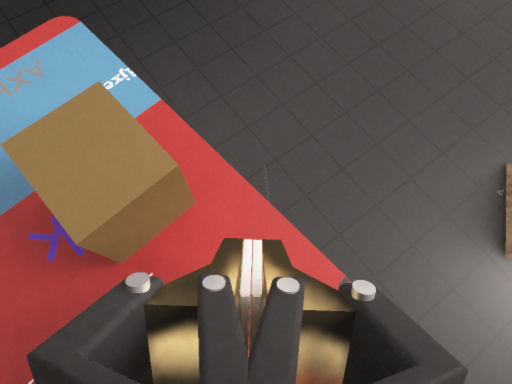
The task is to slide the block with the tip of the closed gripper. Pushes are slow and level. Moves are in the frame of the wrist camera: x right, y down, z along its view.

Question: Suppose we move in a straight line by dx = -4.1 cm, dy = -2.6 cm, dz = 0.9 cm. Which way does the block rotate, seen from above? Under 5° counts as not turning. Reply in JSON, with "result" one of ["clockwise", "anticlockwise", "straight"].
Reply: {"result": "straight"}
